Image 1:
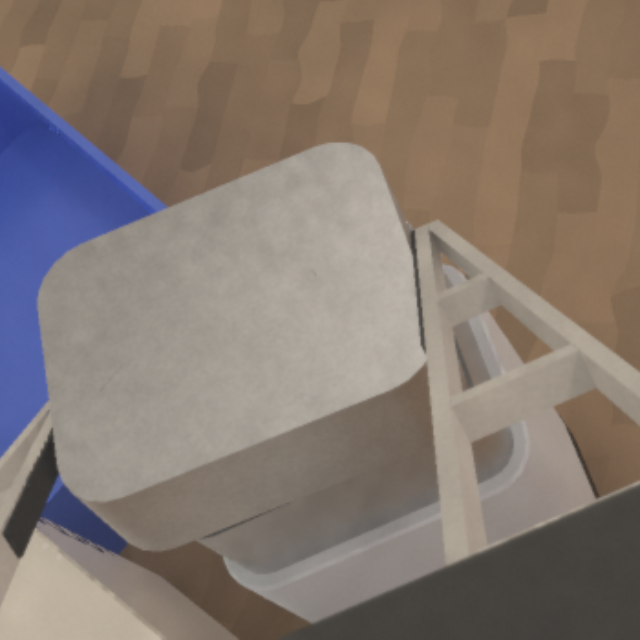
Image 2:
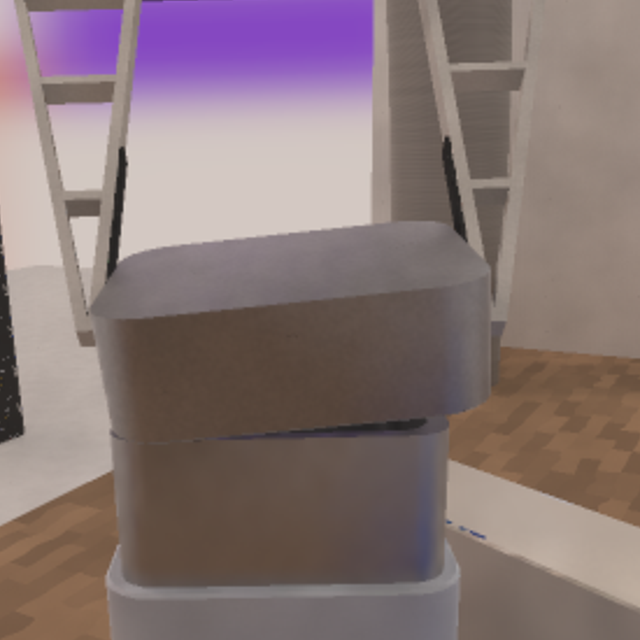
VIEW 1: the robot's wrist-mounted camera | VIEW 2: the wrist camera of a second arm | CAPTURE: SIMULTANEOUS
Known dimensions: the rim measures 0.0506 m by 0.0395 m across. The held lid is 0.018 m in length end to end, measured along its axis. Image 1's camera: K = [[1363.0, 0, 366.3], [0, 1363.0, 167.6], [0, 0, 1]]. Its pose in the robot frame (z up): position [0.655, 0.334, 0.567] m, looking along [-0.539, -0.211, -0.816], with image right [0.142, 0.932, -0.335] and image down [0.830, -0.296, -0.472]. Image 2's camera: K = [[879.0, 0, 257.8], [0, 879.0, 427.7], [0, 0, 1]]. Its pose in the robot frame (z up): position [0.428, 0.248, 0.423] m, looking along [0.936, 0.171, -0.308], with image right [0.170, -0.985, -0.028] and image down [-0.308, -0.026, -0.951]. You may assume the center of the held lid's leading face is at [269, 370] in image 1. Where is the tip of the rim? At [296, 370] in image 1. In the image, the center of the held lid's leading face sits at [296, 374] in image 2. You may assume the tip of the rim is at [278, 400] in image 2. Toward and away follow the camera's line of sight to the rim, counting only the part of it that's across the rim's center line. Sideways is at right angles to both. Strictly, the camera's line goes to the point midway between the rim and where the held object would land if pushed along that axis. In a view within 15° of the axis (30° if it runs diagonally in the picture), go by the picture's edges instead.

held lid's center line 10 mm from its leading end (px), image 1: [245, 338]
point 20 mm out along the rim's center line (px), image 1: [243, 321]
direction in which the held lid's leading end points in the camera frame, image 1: [0.29, 0.58, 0.76]
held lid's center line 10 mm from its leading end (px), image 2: [290, 315]
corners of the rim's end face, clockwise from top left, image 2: [141, 373], [414, 367], [457, 434], [102, 442]
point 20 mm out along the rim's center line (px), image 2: [275, 278]
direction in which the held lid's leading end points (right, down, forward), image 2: [0.11, 0.91, 0.40]
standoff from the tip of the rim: 4.2 mm
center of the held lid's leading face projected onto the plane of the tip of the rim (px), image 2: [296, 399]
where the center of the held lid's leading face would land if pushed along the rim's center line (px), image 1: [279, 379]

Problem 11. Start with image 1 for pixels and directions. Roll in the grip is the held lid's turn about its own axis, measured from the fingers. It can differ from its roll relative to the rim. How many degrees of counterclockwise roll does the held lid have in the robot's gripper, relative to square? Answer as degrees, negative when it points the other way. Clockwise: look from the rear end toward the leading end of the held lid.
0.2

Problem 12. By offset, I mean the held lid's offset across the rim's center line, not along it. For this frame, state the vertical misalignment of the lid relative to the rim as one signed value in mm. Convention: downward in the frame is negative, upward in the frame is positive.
-2.8 mm

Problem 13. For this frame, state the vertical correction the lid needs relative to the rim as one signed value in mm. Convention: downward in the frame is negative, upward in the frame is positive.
+2.8 mm

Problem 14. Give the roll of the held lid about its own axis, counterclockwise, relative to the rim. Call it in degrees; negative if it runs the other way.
0.0

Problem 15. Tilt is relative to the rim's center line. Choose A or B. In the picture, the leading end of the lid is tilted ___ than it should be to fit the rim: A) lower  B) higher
A

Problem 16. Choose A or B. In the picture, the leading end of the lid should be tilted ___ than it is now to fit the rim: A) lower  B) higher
B

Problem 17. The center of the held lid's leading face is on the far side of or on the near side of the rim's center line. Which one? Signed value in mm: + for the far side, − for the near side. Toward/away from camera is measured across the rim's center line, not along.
1.1

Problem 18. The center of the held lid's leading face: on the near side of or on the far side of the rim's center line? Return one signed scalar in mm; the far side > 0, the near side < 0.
1.1

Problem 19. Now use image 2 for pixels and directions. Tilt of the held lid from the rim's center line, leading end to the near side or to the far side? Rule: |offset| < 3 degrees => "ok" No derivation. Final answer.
far side

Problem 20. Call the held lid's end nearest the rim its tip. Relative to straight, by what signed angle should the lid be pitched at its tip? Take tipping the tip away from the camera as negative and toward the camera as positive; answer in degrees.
+5.9°
